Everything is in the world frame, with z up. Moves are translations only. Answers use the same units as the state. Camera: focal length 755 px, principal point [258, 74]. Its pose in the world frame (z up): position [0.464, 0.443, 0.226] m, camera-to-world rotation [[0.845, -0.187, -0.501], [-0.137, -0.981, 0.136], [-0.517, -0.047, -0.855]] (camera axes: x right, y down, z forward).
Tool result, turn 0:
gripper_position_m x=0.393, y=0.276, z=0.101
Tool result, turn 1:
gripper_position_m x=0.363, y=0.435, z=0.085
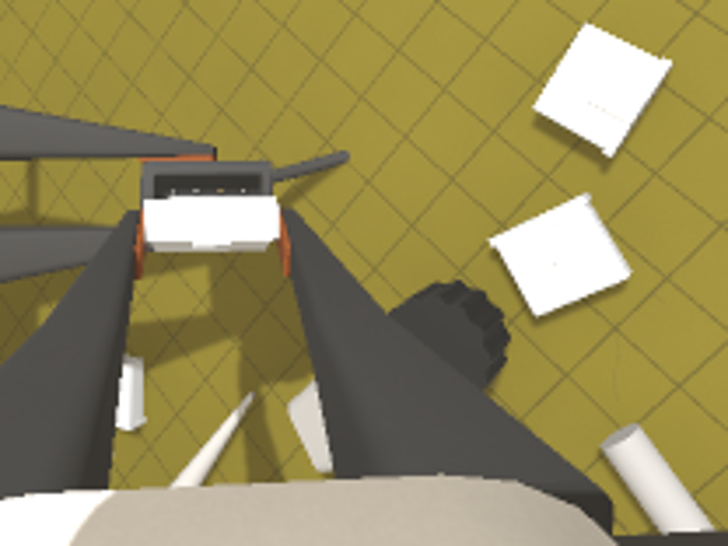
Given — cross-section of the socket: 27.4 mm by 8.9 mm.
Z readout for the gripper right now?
0.085

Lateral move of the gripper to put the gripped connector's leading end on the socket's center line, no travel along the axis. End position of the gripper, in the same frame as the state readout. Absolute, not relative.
x=0.364, y=0.445, z=0.085
